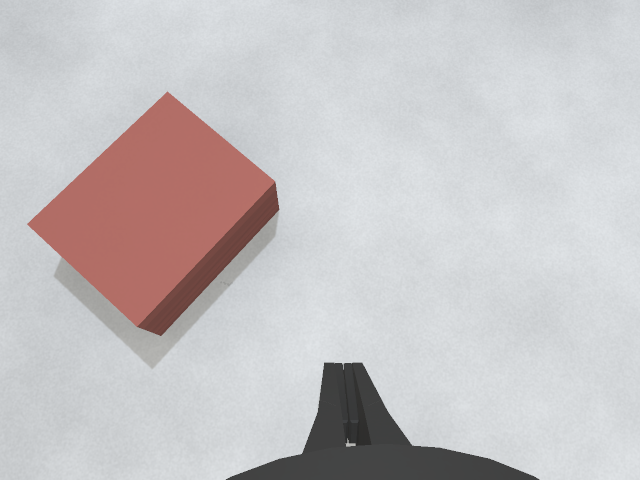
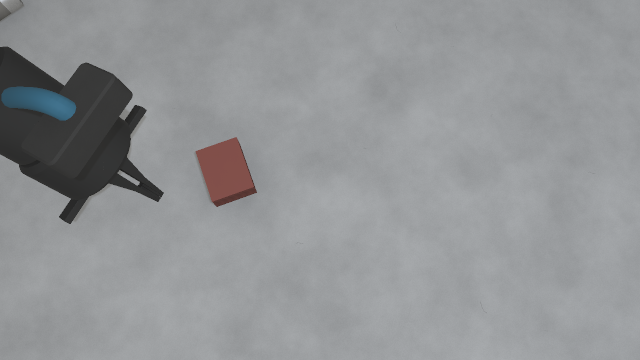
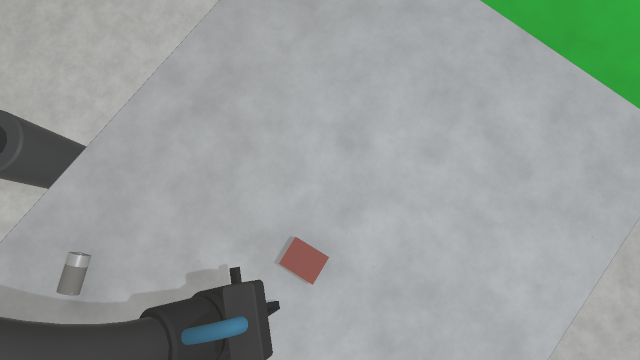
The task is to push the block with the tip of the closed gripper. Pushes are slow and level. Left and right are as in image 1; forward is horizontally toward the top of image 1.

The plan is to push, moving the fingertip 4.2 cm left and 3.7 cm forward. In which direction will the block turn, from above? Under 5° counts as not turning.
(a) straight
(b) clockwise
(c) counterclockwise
a
